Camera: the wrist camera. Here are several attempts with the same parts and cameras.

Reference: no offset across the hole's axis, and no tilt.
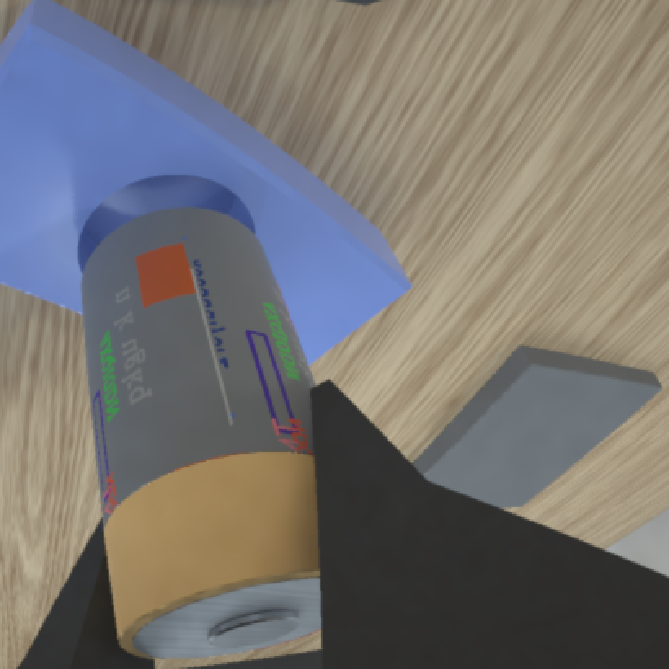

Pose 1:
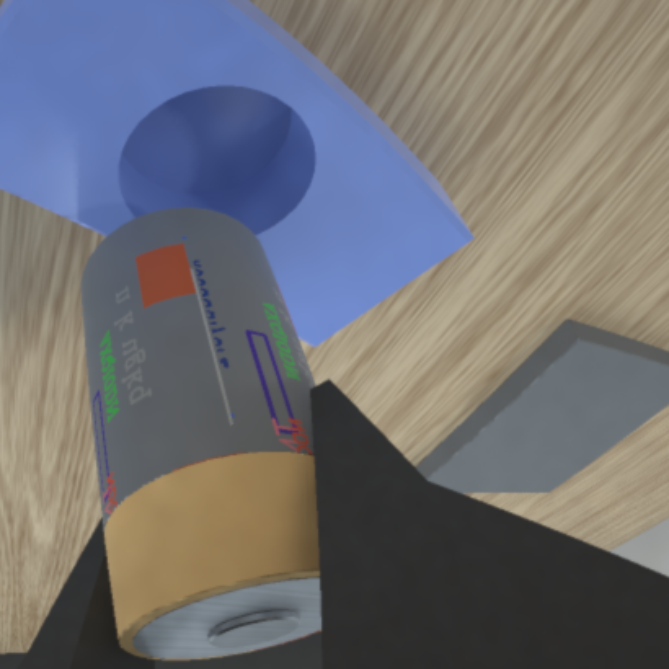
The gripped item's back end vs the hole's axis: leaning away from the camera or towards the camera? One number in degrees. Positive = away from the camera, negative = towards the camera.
-2

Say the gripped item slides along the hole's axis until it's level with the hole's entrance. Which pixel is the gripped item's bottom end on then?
(169,248)

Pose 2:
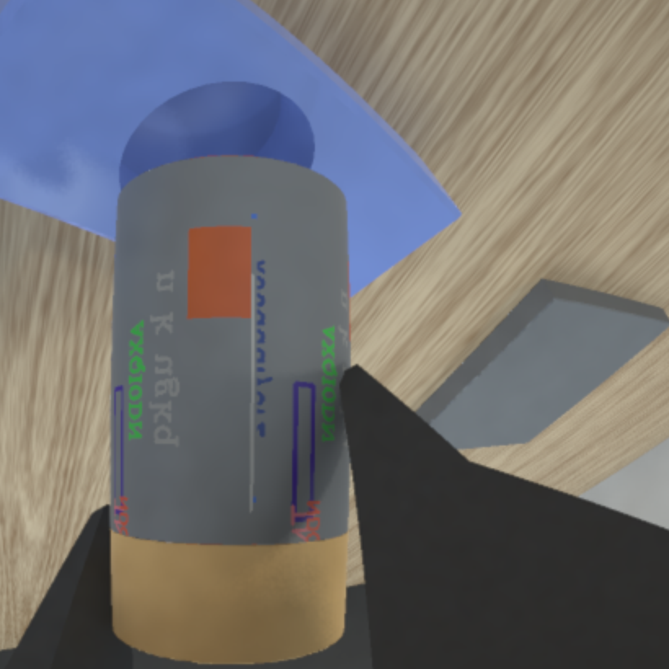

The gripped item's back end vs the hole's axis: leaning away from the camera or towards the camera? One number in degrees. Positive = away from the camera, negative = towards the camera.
22

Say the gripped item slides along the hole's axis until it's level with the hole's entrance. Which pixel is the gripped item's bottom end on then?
(207,151)
